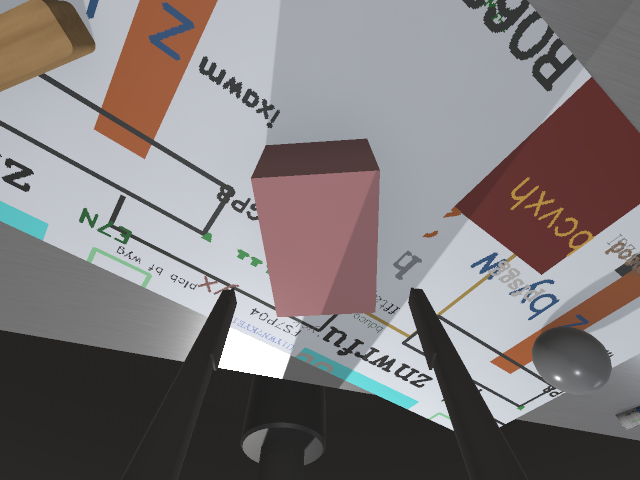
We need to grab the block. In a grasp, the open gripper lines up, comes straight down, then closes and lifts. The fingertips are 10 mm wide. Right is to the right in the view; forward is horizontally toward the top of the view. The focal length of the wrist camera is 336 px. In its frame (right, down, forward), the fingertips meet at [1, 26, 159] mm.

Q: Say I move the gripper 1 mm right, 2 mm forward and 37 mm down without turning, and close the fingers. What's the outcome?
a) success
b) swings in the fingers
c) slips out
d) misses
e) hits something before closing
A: a

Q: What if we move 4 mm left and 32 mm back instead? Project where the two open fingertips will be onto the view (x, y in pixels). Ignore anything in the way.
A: [236, 341] and [392, 341]

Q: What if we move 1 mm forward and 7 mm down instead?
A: [238, 283] and [406, 282]

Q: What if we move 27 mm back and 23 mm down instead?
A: [250, 303] and [393, 302]

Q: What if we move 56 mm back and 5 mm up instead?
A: [247, 378] and [396, 377]

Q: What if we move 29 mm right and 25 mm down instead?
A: [300, 263] and [454, 263]

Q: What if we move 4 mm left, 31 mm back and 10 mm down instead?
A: [240, 325] and [390, 324]

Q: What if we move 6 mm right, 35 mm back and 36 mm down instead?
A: [265, 298] and [397, 298]

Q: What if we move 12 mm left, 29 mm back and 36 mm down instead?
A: [235, 290] and [370, 290]
